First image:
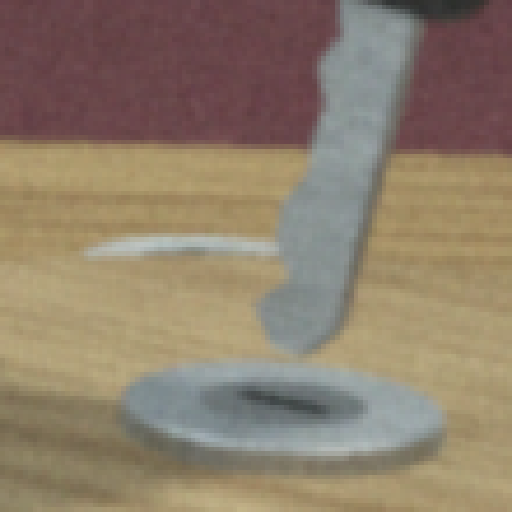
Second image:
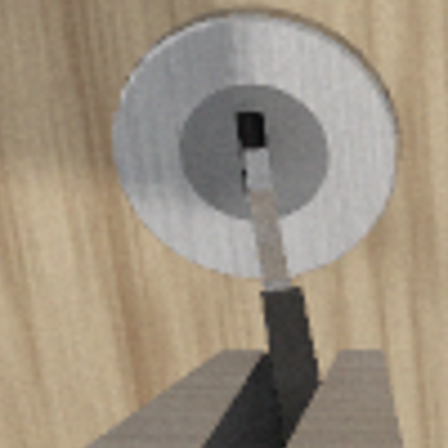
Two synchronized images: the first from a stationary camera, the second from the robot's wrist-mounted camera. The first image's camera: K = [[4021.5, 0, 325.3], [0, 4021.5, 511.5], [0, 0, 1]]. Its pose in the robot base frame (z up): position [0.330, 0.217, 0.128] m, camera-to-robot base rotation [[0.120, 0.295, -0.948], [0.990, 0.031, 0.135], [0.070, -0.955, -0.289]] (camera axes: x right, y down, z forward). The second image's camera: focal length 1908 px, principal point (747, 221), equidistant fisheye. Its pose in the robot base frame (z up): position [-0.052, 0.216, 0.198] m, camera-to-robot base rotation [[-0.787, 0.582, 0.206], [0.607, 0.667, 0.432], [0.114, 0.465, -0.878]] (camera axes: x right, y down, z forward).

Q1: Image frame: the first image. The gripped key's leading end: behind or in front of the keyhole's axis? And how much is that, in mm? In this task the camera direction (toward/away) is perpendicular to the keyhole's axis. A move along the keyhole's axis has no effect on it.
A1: 0.8 mm behind
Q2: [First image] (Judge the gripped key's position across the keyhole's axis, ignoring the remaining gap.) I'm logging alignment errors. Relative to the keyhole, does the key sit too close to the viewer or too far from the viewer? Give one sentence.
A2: It sits too far from the viewer.
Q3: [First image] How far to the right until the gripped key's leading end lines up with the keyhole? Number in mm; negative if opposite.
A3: -0.2
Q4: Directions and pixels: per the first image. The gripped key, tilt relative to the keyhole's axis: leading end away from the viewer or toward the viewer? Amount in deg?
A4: 7 deg toward
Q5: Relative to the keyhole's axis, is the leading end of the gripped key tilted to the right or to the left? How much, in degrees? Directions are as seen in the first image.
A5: 10 deg left
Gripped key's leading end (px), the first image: (289, 352)
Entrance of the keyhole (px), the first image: (283, 402)
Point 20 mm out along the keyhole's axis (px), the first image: (300, 163)
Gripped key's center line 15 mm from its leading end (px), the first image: (335, 175)
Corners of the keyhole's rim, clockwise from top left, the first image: (232, 395), (249, 389), (335, 409), (318, 415)
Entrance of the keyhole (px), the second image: (254, 153)
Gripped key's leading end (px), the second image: (257, 170)
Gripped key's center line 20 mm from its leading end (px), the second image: (279, 297)
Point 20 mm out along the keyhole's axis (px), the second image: (226, 260)
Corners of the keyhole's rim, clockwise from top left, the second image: (235, 112), (262, 111), (272, 193), (245, 195)
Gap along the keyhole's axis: 4.1 mm
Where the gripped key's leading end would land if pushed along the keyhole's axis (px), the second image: (262, 150)
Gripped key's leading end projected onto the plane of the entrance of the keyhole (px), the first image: (286, 400)
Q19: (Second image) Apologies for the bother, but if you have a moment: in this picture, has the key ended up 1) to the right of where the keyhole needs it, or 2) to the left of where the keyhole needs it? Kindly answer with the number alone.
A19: 1
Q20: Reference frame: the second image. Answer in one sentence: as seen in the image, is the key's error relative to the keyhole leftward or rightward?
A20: Its error is rightward.
